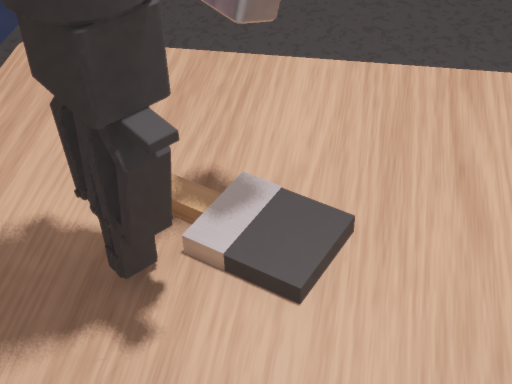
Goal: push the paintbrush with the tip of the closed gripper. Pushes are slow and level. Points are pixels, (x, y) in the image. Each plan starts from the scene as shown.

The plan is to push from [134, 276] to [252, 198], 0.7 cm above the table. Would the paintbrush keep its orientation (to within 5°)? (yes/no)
no

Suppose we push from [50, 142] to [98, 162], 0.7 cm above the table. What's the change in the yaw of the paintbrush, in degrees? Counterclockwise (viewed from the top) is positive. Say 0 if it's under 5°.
0

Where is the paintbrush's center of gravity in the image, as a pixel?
[223, 214]

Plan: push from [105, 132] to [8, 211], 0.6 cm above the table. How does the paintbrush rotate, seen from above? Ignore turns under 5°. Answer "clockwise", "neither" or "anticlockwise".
anticlockwise

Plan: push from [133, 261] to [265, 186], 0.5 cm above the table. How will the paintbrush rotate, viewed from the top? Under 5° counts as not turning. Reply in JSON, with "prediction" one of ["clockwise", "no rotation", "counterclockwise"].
{"prediction": "clockwise"}

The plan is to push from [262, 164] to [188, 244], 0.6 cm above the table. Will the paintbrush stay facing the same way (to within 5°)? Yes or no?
No

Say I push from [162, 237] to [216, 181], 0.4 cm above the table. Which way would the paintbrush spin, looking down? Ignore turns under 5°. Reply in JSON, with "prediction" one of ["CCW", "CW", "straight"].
{"prediction": "CW"}

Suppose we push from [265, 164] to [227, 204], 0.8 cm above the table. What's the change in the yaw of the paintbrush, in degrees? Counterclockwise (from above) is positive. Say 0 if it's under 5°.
0

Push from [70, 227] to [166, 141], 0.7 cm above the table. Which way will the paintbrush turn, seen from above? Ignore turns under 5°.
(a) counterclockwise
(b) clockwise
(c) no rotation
b

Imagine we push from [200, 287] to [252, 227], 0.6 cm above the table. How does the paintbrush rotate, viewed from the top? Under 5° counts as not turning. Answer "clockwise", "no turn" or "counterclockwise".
counterclockwise

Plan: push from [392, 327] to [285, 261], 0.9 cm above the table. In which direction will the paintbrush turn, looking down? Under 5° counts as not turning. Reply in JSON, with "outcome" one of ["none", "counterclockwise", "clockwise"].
{"outcome": "none"}

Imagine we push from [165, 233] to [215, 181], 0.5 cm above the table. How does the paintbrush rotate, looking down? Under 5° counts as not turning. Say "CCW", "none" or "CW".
CW

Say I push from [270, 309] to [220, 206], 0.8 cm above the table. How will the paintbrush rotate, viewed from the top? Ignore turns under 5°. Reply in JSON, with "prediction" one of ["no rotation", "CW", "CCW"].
{"prediction": "CCW"}

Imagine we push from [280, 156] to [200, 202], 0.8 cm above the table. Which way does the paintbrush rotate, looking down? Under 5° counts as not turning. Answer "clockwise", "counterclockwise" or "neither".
counterclockwise

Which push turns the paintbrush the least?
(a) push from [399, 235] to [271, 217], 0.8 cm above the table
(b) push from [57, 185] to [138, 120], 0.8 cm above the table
(a)
